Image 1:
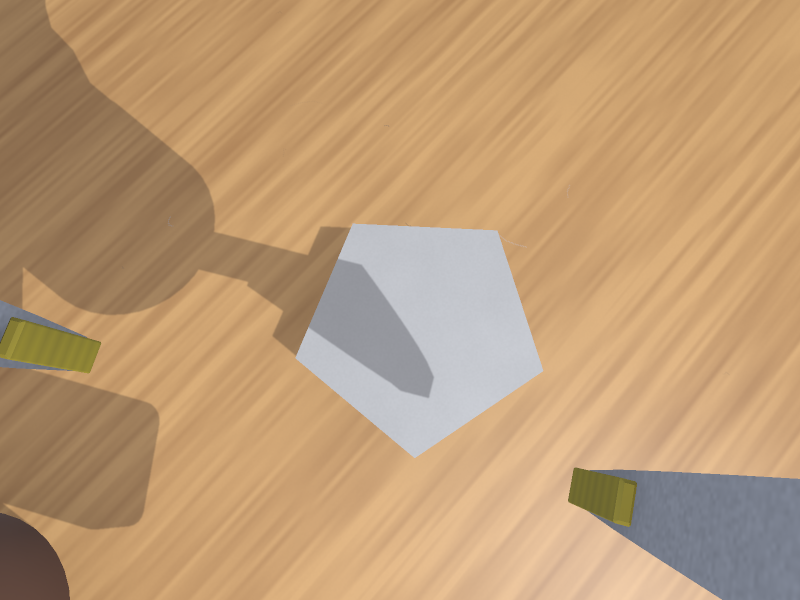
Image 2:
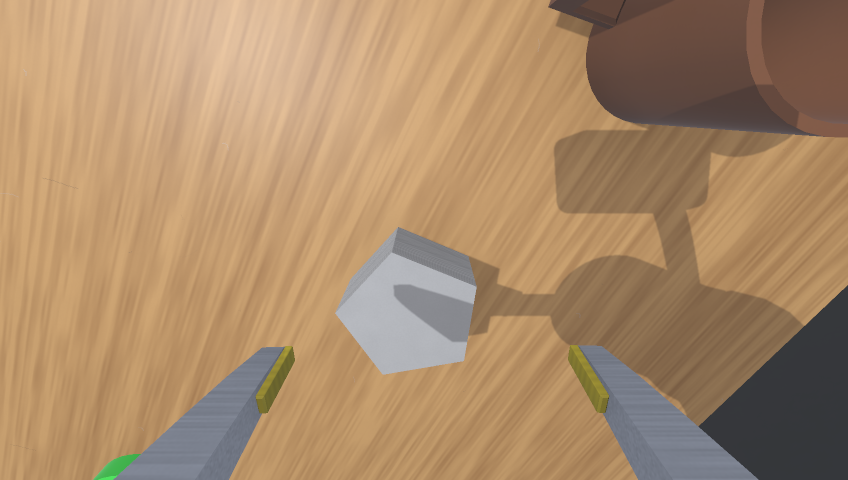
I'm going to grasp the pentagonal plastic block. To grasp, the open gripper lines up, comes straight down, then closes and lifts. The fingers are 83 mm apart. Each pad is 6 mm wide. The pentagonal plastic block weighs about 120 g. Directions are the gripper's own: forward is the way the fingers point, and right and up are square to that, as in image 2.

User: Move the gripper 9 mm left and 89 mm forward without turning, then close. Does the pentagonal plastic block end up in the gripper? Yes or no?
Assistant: No

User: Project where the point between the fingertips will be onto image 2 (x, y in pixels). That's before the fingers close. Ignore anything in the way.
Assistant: (412, 245)

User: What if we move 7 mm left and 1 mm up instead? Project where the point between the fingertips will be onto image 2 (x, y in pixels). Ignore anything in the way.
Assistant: (408, 350)
